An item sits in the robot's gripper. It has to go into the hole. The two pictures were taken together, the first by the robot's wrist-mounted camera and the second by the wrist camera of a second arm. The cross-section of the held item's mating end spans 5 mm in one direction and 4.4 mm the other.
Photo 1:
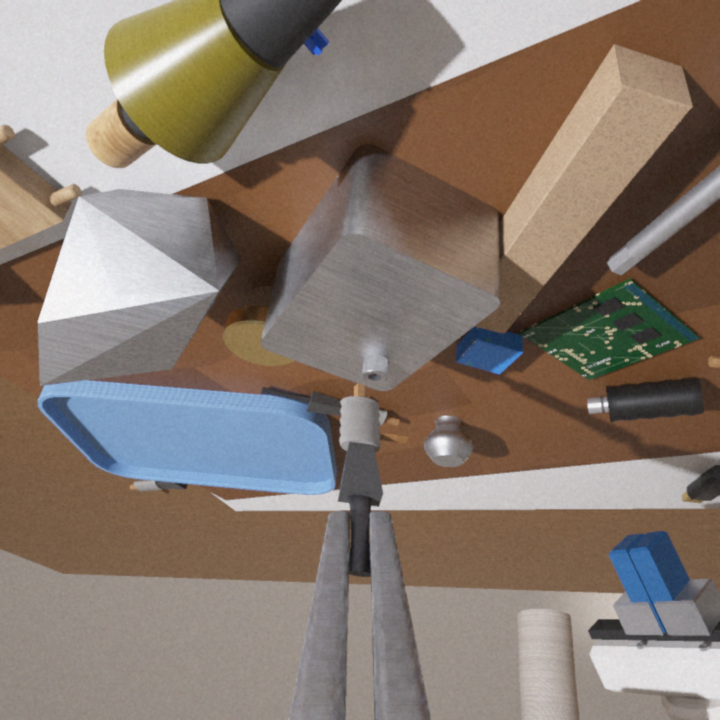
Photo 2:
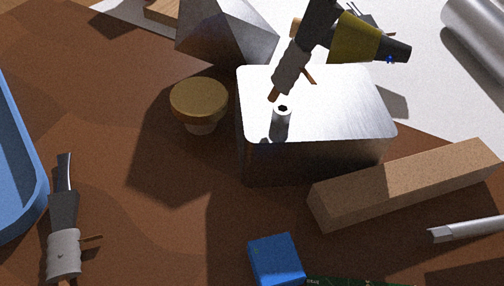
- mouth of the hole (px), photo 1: [374, 377]
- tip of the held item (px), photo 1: [360, 387]
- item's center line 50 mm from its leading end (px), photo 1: [360, 488]
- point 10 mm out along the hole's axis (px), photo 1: [372, 399]
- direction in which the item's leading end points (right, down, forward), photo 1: [0.00, -0.63, 0.78]
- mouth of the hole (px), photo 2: [282, 108]
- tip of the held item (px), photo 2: [271, 100]
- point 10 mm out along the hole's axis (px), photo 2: [285, 93]
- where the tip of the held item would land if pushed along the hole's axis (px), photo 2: [270, 104]
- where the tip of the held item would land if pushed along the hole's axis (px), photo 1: [361, 380]
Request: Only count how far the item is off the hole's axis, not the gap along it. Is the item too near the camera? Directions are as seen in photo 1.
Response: No
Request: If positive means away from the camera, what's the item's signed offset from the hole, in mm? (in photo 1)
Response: +4.0 mm
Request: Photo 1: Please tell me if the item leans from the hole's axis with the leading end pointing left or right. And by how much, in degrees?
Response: left, 5°
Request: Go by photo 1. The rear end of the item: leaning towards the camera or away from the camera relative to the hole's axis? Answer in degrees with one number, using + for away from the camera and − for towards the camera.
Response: -19
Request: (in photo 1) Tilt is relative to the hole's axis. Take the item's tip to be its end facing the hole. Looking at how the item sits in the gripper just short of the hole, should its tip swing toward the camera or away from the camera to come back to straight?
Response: Its tip should swing 19° toward the camera.
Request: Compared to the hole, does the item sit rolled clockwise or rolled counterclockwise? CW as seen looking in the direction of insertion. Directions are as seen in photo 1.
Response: counterclockwise
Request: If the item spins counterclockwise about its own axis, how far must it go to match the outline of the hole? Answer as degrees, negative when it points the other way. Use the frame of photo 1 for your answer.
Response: -18
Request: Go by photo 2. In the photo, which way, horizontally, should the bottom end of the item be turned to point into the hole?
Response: Right
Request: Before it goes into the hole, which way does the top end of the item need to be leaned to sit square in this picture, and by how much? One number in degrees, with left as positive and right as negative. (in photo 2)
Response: 18°
